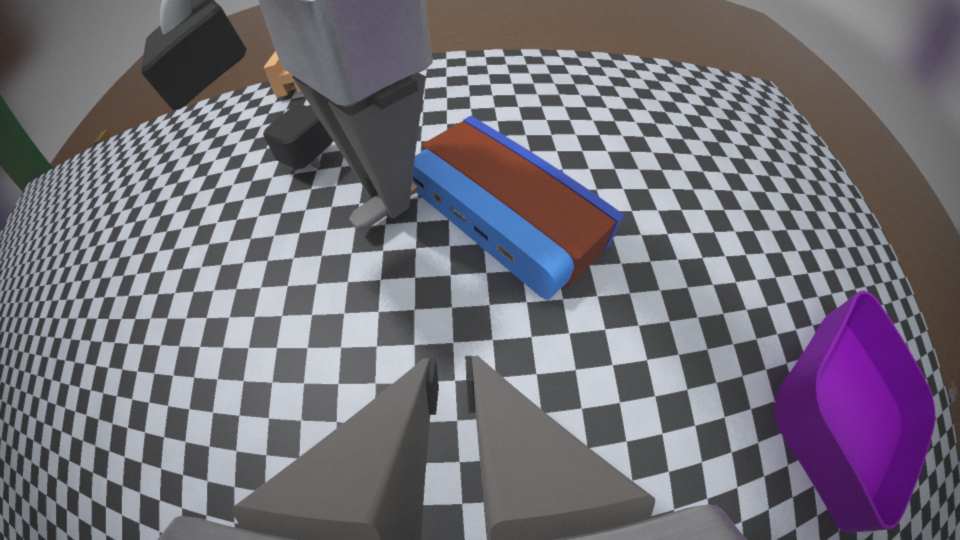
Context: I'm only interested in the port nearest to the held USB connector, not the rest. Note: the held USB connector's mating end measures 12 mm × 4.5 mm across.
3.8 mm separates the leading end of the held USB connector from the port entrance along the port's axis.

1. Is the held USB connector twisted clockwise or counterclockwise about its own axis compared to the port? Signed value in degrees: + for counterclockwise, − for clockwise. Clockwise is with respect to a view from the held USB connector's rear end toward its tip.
2
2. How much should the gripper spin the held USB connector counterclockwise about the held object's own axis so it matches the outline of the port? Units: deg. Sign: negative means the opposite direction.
-2
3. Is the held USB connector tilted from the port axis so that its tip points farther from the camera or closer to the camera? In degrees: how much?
closer, 1 degree
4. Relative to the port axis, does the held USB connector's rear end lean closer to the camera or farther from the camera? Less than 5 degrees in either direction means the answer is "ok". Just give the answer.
ok
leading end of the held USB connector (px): (413, 184)
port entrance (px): (418, 182)
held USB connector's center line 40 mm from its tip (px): (365, 216)
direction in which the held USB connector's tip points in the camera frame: [0.74, -0.58, 0.34]
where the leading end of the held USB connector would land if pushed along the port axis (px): (417, 181)
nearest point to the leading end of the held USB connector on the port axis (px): (414, 185)
